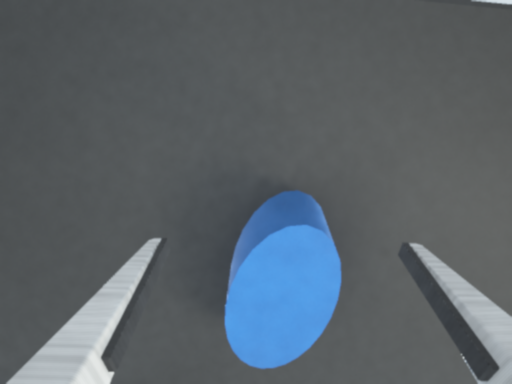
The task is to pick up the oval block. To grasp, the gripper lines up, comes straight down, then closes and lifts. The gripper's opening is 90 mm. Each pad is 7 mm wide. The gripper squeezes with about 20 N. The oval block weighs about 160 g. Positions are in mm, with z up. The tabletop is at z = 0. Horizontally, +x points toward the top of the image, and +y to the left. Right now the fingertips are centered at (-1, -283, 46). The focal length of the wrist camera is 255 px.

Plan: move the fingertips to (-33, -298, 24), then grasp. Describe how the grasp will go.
It's held firmly, and lifts cleanly.

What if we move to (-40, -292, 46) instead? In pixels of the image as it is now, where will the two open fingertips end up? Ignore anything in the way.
(201, 307) and (394, 311)

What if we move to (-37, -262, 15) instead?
(160, 254) and (319, 257)

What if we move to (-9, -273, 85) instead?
(94, 361) and (424, 370)
